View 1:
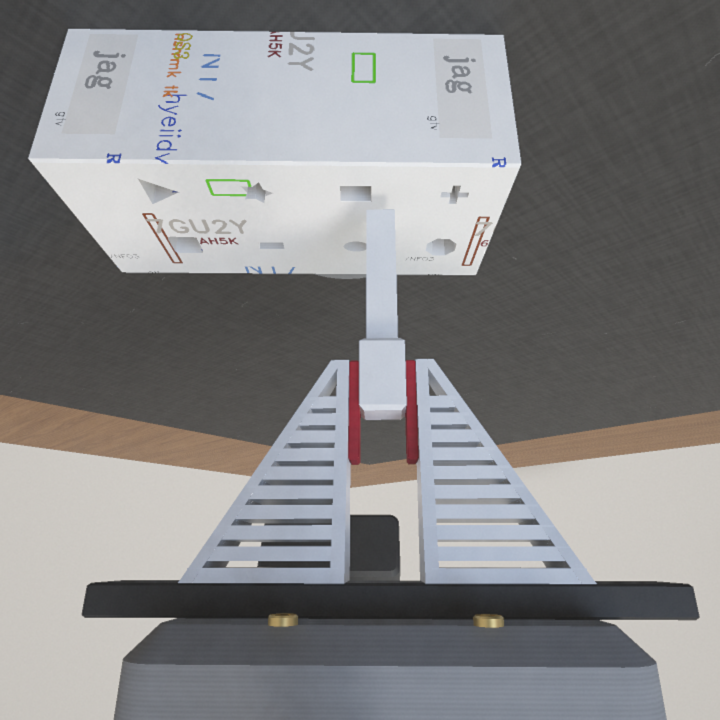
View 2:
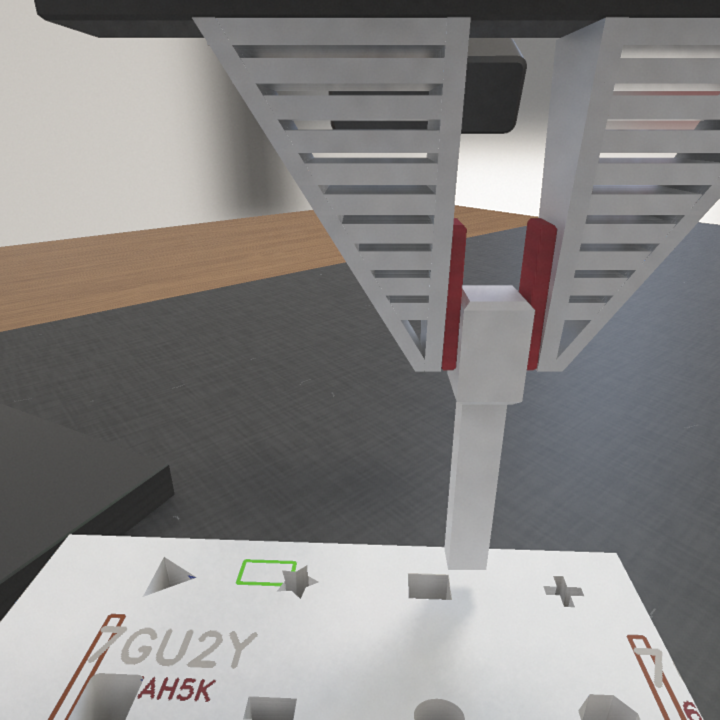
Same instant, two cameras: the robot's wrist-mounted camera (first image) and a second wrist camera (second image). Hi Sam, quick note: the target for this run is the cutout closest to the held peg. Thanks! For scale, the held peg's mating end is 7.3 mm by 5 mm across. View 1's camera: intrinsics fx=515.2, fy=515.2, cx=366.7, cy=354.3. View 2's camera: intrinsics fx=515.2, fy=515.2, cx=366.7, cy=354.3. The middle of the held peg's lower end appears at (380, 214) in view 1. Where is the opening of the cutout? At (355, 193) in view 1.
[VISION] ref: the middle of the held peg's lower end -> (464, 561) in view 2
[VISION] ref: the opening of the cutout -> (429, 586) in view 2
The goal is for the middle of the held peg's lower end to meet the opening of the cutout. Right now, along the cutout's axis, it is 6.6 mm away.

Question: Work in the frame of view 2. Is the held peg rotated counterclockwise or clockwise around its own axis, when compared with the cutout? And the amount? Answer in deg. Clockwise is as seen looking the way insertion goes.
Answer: counterclockwise, 3°
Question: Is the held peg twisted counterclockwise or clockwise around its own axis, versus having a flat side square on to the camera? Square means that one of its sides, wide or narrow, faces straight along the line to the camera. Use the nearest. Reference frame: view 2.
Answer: counterclockwise
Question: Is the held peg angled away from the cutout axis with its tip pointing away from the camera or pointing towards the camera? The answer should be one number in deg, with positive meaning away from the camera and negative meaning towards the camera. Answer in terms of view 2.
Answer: 0
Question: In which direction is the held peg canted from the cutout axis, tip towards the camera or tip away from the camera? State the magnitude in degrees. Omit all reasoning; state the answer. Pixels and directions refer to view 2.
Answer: 0°
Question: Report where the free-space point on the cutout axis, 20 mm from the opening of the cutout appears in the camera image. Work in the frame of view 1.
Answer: (355, 258)
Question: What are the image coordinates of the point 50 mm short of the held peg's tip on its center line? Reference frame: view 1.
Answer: (382, 396)
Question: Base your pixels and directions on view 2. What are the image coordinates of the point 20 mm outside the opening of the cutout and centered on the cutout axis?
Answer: (434, 506)
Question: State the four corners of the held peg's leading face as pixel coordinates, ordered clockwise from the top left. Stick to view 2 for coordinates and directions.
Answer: (446, 553), (478, 553), (483, 569), (449, 569)
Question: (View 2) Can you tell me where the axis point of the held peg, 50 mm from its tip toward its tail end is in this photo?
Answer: (489, 319)
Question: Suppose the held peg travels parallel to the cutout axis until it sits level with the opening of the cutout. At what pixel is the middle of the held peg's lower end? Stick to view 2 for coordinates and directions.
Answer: (462, 586)
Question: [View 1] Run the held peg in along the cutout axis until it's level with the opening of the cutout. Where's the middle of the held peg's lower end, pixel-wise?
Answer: (380, 193)
